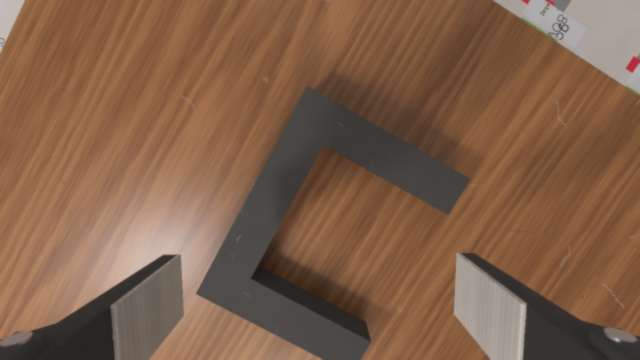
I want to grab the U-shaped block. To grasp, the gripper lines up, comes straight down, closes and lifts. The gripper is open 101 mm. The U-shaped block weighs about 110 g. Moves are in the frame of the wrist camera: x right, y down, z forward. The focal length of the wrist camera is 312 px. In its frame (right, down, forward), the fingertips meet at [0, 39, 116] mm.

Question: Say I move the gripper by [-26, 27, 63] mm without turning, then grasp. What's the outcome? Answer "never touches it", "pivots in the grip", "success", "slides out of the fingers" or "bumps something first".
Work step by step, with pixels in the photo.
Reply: Open fingertips: [185, 295] and [361, 294]
Their height above the table: 10 mm
Way in: clear.
The fingers overlap it by 10 mm from their tips.
Width at the pads: 75 mm
Once gripped, the pads press on it about 20° from head-on.
Weight: about 110 g
Center of mass: [312, 222], 52 mm horizontally from the middle of where it's gripped
The pads can hold that.
Answer: success

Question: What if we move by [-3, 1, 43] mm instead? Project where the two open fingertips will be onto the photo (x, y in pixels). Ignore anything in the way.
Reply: [214, 257] and [412, 256]

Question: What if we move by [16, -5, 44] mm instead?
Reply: [251, 247] and [449, 246]

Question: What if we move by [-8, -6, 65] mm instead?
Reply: [218, 237] and [392, 236]
